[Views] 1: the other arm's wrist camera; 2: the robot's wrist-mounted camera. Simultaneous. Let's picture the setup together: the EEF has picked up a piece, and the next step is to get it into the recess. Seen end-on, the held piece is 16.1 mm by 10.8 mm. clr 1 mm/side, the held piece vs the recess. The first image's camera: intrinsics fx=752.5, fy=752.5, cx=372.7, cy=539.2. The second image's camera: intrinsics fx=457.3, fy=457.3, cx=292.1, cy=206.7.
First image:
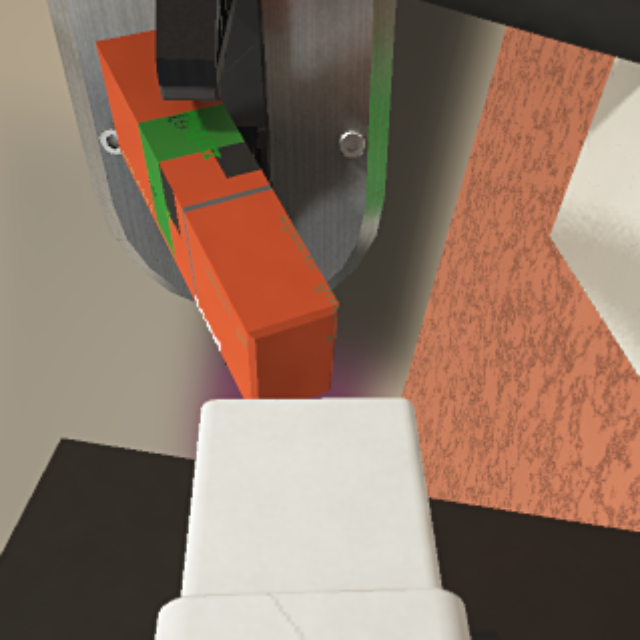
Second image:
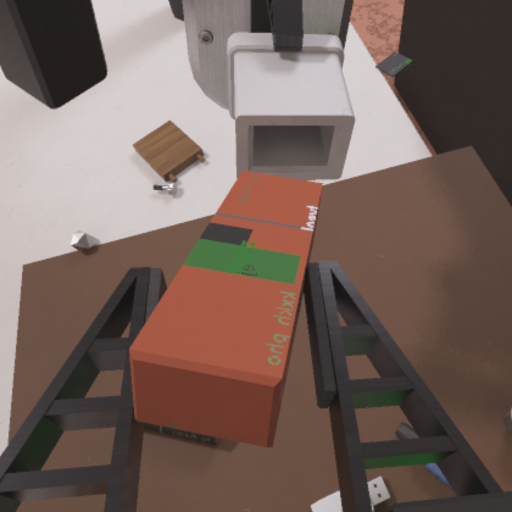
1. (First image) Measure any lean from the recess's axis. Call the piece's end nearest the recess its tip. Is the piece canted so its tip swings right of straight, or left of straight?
Right
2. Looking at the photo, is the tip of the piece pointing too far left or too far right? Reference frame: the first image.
It's pointing too far right.
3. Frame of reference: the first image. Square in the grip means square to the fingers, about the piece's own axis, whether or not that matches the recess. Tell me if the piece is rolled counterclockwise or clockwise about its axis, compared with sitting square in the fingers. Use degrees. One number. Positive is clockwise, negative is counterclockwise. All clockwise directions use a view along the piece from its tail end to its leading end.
+4
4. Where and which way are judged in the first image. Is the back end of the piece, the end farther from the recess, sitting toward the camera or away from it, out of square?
Toward the camera
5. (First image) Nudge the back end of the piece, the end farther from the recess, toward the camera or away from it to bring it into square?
Away from it
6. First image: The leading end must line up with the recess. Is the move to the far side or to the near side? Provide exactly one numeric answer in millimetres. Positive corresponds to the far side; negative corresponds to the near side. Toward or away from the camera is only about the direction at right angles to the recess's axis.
+4.1
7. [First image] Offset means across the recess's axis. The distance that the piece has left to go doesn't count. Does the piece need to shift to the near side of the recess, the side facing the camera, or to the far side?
far
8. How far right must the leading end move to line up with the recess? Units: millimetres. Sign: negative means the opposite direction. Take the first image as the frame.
+1.6
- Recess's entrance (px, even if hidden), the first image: [311, 490]
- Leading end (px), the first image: [295, 367]
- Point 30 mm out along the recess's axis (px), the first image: [307, 325]
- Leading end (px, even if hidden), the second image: [280, 199]
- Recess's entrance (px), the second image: [292, 150]
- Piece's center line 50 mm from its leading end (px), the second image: [202, 401]
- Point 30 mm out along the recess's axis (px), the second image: [307, 262]
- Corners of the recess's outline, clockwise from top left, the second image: [253, 129], [336, 129], [327, 169], [252, 170]
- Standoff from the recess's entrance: 15.7 mm
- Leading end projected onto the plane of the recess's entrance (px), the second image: [275, 145]
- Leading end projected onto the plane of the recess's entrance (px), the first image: [295, 463]
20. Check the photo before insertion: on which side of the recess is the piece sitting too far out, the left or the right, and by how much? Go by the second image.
The left, 3.9 mm
